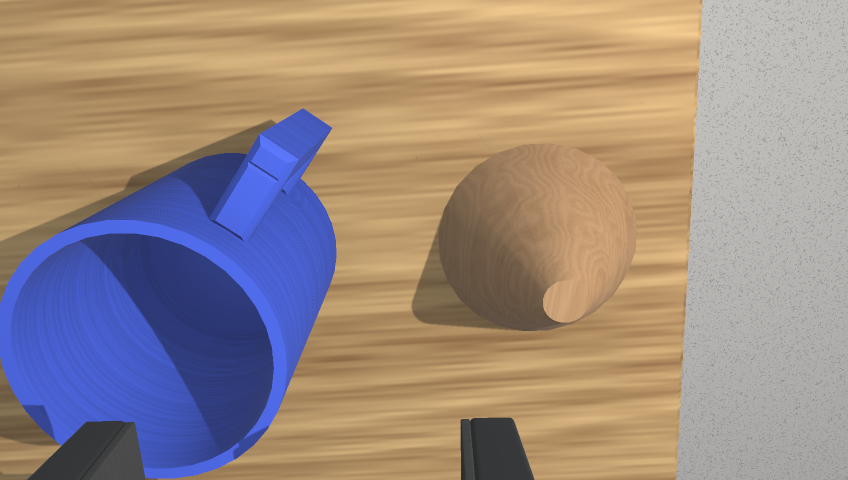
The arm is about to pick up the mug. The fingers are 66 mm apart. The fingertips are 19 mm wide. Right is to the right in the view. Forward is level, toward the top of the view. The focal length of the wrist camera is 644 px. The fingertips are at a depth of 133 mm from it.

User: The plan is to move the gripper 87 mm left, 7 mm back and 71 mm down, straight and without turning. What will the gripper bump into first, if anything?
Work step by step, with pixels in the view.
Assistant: Path of the gripper's tip: [300, 458] to [73, 331]
Height above the table: 133 mm to 61 mm
After 65 mm, a finger hits the mug at [27, 402].
Answer: The mug
